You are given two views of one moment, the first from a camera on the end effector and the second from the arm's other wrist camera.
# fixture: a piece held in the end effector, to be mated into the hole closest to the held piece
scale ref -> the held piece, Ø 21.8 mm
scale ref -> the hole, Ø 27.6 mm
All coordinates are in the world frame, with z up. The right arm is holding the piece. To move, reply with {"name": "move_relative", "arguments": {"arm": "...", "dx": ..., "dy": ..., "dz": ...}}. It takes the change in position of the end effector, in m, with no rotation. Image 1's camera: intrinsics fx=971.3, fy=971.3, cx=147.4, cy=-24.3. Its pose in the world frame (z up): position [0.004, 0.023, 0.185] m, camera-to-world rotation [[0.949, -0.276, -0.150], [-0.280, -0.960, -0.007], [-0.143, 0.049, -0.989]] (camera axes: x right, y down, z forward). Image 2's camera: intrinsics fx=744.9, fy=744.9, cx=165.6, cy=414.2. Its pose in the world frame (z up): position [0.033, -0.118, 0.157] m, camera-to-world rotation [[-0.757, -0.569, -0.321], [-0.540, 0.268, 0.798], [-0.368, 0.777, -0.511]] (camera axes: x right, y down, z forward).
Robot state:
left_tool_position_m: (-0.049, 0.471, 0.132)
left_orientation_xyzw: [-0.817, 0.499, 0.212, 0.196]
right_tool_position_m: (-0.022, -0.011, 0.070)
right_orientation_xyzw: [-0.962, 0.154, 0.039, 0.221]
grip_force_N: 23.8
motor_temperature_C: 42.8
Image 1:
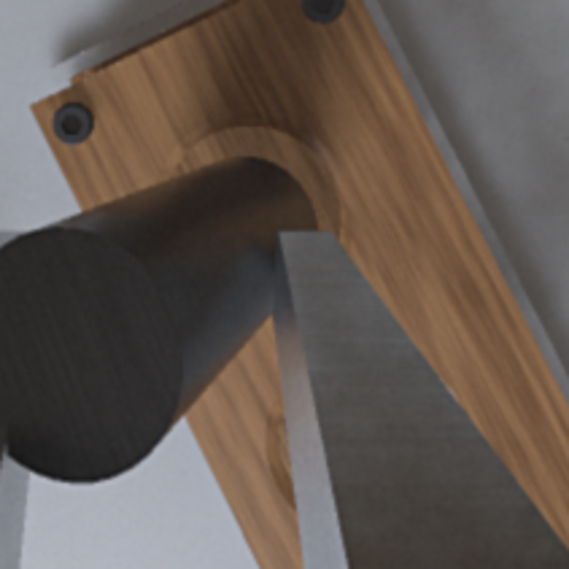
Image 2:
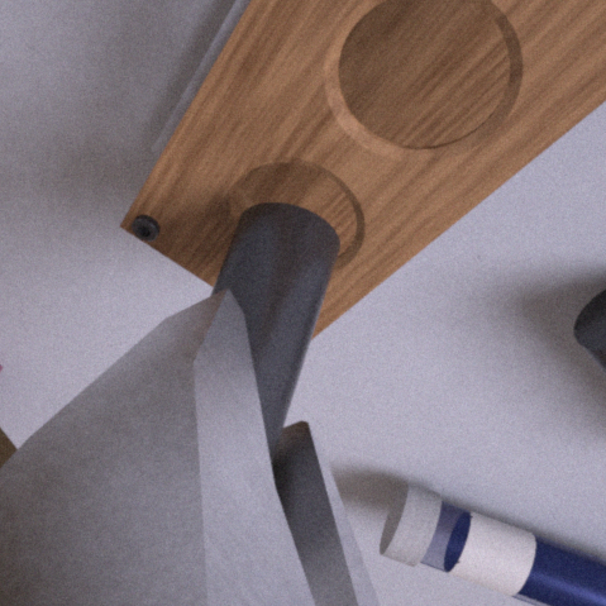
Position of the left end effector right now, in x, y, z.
(-0.049, 0.471, 0.132)

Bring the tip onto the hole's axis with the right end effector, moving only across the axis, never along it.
{"name": "move_relative", "arguments": {"arm": "right", "dx": 0.001, "dy": 0.001, "dz": 0.000}}
